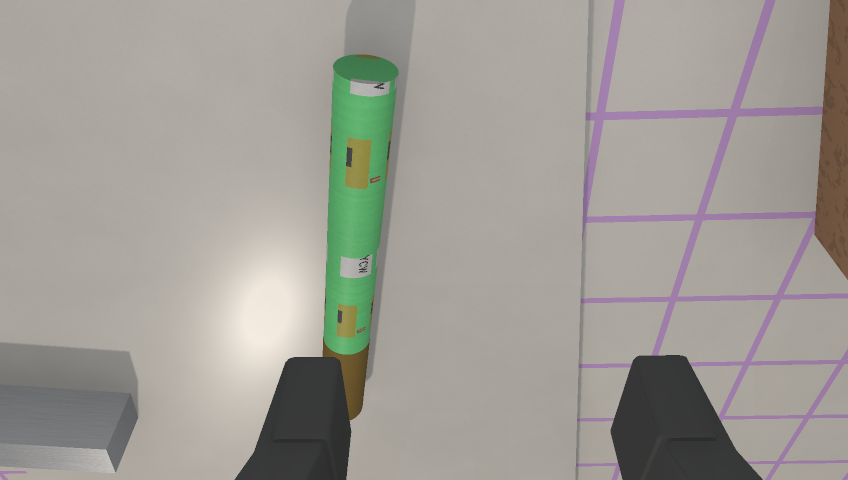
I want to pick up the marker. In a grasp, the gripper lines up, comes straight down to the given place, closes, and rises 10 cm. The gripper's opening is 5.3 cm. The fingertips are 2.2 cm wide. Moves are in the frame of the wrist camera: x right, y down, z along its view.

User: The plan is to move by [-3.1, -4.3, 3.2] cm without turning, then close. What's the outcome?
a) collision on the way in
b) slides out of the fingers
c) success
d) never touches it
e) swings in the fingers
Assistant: d
